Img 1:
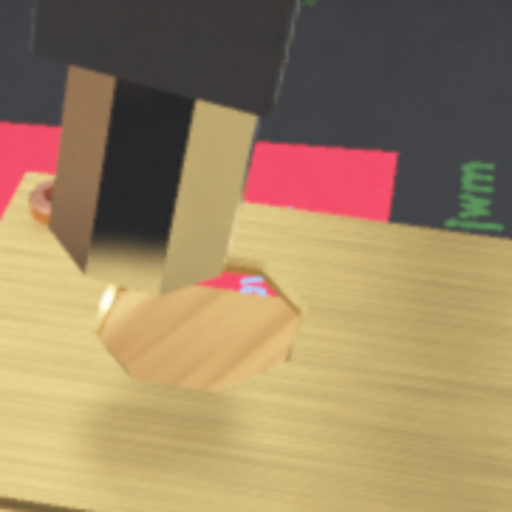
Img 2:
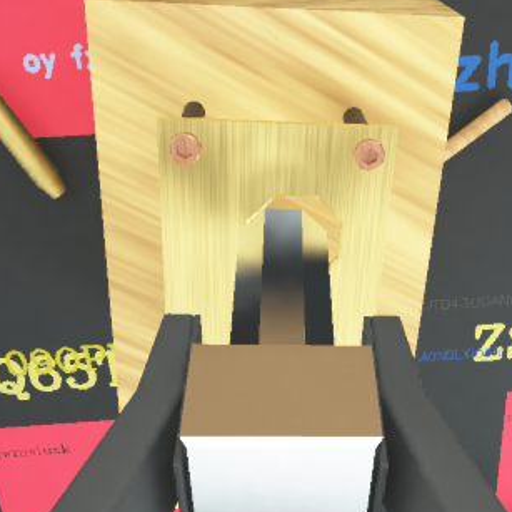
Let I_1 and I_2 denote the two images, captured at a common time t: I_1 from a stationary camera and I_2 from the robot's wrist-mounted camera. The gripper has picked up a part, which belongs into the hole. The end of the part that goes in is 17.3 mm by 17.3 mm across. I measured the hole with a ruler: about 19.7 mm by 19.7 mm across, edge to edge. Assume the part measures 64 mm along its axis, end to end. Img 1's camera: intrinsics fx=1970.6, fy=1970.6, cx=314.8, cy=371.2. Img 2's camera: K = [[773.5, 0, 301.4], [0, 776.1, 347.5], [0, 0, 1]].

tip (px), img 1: (142, 232)
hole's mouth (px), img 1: (199, 317)
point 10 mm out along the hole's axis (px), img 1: (197, 241)
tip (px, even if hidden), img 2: (282, 244)
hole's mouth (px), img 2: (295, 240)
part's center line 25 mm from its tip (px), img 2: (282, 325)
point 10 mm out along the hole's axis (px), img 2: (297, 259)
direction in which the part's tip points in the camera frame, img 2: [-0.01, -0.67, 0.74]
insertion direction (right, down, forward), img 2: [-0.06, -0.51, 0.86]
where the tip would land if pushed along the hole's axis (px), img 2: (280, 220)
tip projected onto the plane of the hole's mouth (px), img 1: (148, 331)
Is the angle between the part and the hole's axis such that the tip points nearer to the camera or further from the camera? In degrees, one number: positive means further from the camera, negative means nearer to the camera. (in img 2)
-11
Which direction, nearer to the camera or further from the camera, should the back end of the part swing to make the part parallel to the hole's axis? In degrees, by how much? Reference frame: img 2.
11 degrees nearer
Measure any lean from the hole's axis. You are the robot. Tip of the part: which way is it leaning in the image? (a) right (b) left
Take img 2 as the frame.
a
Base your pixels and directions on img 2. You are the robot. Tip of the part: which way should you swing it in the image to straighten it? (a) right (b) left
b
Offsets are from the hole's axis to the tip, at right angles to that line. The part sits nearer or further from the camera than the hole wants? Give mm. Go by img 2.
Nearer, 5 mm.
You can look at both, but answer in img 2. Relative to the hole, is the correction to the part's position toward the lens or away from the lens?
Away from the lens
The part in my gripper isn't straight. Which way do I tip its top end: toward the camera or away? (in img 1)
Away from the camera.
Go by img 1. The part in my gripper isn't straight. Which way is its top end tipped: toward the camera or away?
Toward the camera.
